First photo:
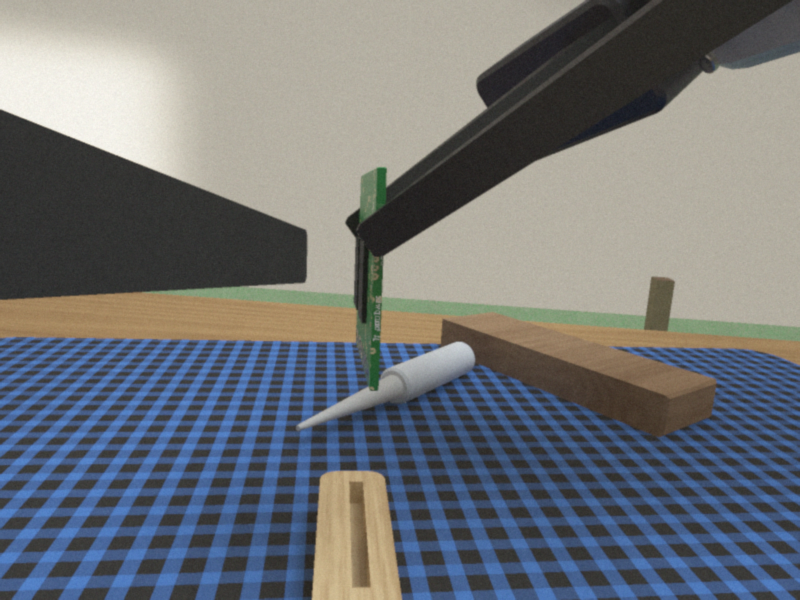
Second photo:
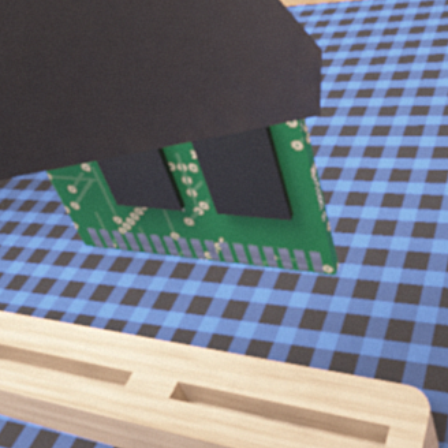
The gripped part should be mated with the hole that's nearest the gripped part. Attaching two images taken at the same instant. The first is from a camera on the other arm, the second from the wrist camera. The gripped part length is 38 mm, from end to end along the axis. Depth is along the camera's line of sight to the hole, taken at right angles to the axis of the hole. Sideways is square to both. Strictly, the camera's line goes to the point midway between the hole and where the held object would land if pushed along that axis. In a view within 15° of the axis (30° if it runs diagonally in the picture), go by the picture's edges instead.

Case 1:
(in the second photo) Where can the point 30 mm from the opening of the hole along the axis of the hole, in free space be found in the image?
x=214, y=289

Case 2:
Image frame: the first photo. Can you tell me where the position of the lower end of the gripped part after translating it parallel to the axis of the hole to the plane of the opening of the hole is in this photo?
x=358, y=524

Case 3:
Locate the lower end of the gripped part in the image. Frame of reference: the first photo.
x=365, y=363

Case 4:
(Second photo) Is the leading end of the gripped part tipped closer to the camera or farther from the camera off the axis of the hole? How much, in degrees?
2 degrees farther

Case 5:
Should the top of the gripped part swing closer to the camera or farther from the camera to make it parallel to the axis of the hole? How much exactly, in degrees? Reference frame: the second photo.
2 degrees farther

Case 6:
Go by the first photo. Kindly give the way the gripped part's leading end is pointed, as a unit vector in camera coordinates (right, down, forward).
[-0.04, 0.99, 0.16]

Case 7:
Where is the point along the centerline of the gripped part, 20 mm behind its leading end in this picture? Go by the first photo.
x=368, y=265

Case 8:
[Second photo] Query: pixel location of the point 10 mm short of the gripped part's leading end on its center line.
x=181, y=200

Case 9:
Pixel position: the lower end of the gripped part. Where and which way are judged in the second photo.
x=203, y=256

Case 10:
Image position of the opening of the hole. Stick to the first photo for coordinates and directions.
x=358, y=526

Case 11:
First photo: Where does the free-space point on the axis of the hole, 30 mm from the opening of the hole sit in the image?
x=363, y=395

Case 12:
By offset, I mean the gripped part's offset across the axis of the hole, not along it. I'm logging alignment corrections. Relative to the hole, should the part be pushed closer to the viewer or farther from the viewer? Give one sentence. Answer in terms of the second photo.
It should be pushed farther from the viewer.

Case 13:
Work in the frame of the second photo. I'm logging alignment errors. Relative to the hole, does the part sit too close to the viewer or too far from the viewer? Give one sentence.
It sits too close to the viewer.

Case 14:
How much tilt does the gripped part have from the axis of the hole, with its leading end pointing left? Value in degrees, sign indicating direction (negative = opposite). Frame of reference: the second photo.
2

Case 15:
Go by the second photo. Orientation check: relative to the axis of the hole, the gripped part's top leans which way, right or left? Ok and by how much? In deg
2 degrees right

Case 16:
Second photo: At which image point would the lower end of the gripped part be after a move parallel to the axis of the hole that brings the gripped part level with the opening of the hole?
x=276, y=412

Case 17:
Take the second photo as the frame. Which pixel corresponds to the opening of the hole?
x=272, y=411

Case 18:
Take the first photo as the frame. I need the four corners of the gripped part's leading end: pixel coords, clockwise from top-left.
x=355, y=342, x=362, y=342, x=378, y=391, x=369, y=391
